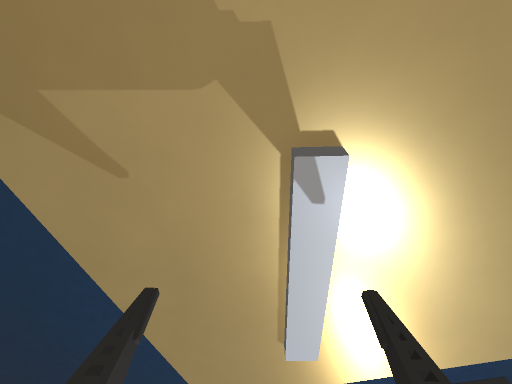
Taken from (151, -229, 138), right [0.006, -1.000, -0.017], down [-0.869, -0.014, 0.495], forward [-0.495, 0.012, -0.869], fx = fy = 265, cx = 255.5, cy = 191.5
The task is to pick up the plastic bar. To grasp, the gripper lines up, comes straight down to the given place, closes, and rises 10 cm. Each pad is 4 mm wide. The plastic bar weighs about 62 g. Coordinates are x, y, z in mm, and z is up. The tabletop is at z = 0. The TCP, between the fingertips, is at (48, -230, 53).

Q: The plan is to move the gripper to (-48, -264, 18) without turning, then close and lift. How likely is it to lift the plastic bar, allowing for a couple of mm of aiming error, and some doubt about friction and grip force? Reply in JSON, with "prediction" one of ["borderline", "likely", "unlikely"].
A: {"prediction": "unlikely"}

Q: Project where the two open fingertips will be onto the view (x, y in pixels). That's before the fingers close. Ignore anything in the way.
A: (240, 339) and (364, 341)

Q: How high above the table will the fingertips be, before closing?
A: 18 mm

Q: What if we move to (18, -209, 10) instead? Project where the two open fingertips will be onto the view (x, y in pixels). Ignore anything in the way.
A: (157, 267) and (299, 269)

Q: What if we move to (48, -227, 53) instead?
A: (153, 290) and (355, 292)

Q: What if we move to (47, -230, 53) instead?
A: (159, 292) and (360, 294)
